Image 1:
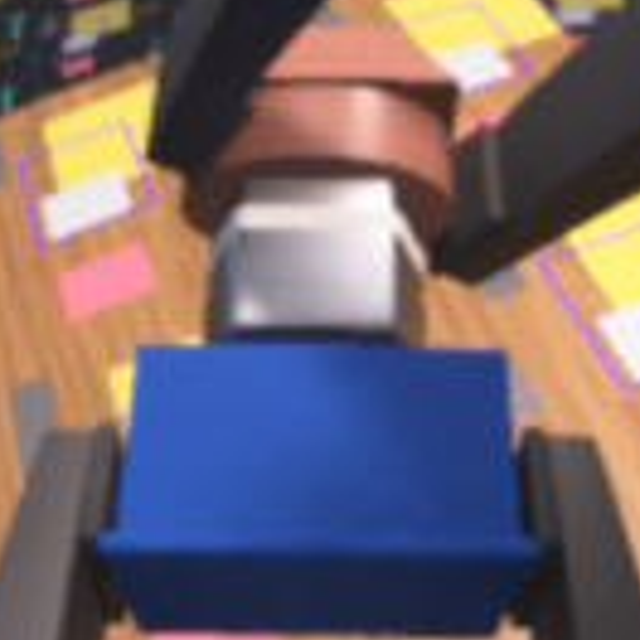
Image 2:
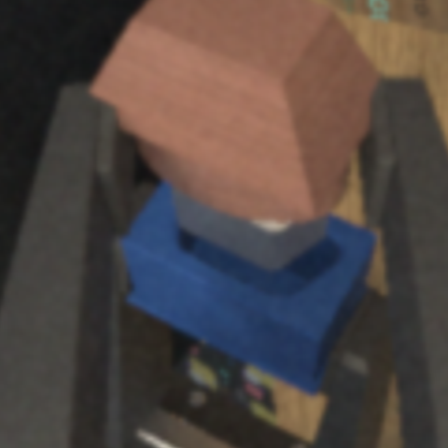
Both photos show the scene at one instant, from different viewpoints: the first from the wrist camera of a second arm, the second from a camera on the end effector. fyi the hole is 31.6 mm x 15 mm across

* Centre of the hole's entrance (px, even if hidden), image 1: (320, 398)
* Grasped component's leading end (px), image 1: (313, 351)
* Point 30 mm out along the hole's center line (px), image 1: (323, 203)
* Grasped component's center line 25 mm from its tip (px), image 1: (316, 193)
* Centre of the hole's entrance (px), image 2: (249, 237)
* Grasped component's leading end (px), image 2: (240, 224)
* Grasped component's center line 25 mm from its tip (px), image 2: (237, 139)
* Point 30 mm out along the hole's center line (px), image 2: (247, 138)
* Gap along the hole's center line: 5.7 mm
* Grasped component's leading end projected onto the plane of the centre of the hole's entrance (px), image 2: (241, 240)
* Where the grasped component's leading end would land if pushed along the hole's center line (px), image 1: (313, 392)

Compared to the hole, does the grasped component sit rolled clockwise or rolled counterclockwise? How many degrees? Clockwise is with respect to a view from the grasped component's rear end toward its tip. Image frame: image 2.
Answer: 0°

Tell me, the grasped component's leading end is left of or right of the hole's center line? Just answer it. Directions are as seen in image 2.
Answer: Left

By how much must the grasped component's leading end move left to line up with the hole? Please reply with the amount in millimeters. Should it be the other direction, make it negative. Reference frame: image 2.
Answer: -1.5

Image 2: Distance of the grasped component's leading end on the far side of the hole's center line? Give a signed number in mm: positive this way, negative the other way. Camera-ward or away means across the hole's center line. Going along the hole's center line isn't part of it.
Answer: -0.7

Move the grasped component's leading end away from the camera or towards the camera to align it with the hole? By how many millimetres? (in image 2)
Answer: 0.7 mm away

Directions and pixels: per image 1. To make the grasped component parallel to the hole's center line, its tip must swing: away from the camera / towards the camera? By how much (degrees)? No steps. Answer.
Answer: 0°
